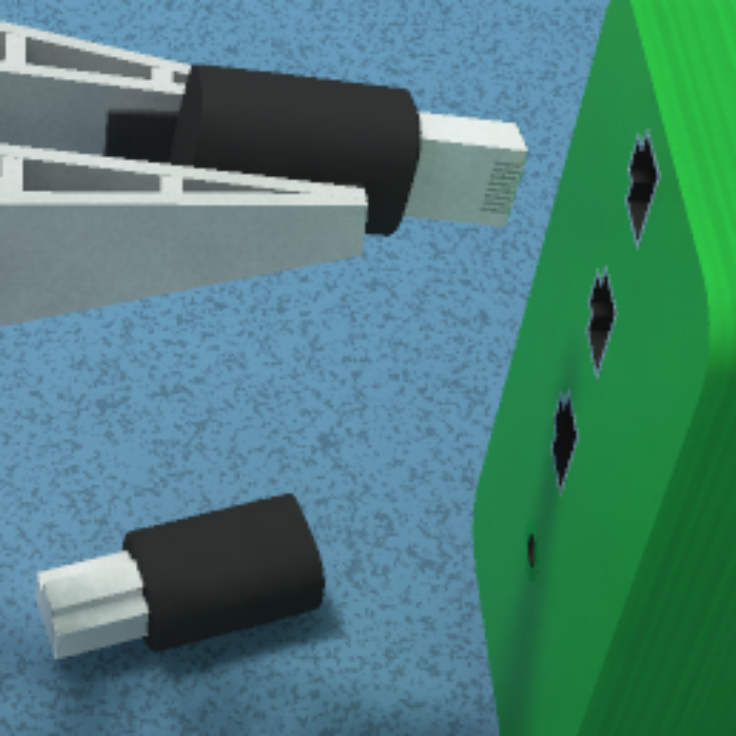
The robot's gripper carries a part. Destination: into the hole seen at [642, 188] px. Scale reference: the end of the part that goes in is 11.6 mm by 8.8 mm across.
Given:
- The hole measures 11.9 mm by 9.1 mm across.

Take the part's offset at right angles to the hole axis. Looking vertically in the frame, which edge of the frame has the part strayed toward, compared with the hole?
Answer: The top edge
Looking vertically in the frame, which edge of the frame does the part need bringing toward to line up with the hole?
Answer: The bottom edge
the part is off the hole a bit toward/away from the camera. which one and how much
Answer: away, 16.0 mm
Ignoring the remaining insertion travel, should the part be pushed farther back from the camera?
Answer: No.
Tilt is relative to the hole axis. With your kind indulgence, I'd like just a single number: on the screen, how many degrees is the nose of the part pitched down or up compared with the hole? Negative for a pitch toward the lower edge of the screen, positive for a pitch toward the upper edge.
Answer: -5°
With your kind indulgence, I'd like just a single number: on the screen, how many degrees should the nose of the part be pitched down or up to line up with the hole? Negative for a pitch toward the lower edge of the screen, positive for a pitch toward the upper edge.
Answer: +5°
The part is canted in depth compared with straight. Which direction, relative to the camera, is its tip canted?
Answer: Away from the camera
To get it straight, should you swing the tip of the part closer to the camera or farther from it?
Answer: closer
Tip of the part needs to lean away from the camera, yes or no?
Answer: No
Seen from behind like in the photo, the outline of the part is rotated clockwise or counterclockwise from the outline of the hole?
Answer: counterclockwise
